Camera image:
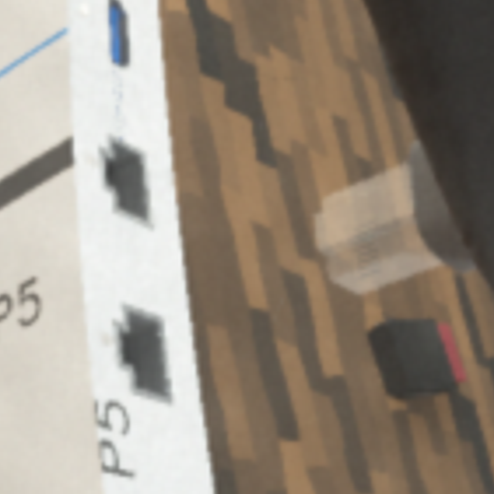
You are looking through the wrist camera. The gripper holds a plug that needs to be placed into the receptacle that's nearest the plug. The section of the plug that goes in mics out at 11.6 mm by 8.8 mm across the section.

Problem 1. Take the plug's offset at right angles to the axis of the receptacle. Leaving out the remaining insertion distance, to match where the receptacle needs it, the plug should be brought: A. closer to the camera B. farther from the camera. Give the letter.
B

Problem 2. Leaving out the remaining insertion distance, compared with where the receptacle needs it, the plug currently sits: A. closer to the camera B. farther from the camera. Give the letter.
A

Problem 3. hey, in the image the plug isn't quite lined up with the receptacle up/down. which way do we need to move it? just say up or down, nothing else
down
